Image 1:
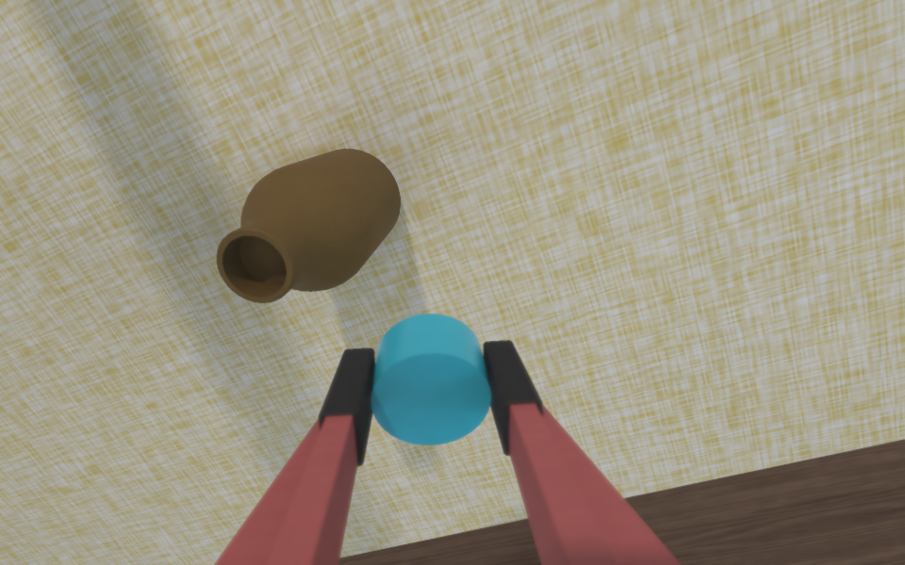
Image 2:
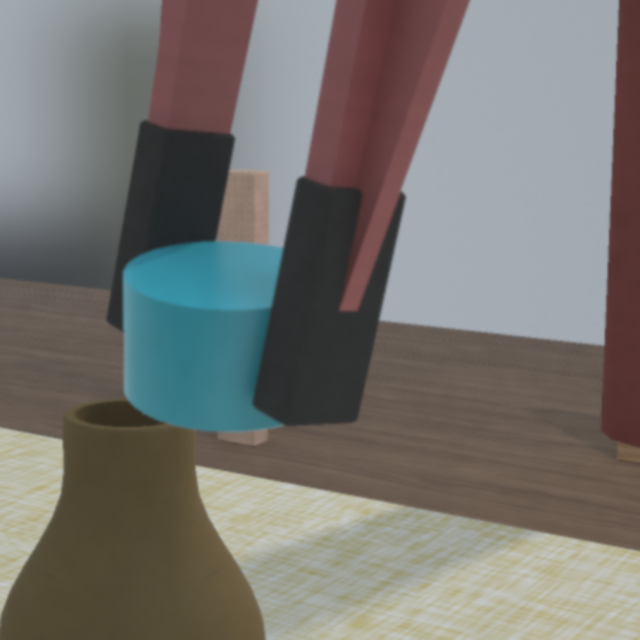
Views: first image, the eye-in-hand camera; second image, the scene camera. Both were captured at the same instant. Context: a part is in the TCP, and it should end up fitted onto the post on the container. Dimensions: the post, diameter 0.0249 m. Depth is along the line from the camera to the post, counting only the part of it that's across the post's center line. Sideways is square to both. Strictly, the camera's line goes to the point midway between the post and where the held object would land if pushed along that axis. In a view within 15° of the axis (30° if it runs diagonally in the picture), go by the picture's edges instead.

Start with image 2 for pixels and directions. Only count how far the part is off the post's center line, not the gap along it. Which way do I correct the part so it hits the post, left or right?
left
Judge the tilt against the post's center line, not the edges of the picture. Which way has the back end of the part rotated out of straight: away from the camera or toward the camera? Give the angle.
Toward the camera, 11°
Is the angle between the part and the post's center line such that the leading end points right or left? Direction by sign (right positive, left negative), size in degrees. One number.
-1
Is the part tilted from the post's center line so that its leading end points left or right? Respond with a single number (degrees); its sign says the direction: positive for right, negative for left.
-1
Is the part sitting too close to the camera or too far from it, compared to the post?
Too close
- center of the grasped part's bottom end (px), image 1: [429, 357]
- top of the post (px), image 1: [254, 267]
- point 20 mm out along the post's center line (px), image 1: [217, 292]
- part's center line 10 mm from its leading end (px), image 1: [430, 381]
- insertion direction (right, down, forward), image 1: [0.09, -0.37, 0.92]
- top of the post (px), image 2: [129, 413]
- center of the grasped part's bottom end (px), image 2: [224, 389]
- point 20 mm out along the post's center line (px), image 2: [127, 307]
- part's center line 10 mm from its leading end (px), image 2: [225, 325]
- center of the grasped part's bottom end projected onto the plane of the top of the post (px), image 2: [224, 509]
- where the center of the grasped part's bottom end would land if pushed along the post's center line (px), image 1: [437, 327]
